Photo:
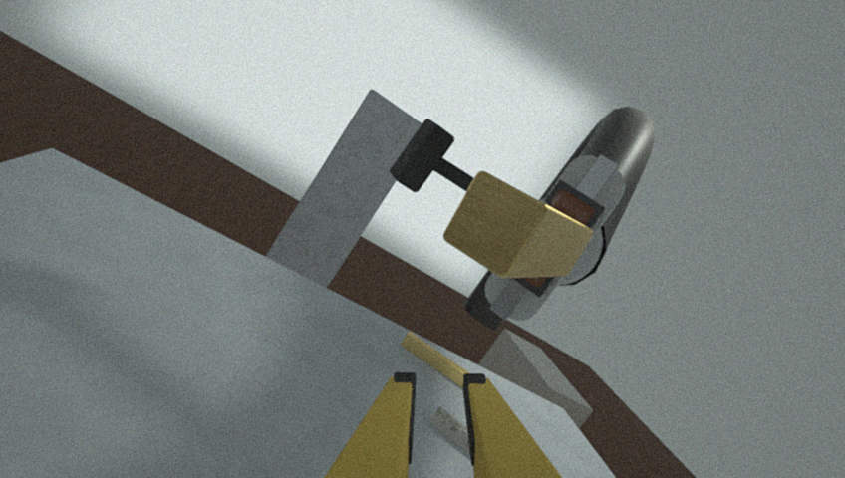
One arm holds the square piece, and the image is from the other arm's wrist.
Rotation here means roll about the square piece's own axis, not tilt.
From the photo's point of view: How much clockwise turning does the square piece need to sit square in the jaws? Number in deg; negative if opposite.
4.0
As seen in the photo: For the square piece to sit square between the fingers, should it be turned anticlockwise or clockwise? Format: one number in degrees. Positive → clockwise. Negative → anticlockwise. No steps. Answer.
4.0
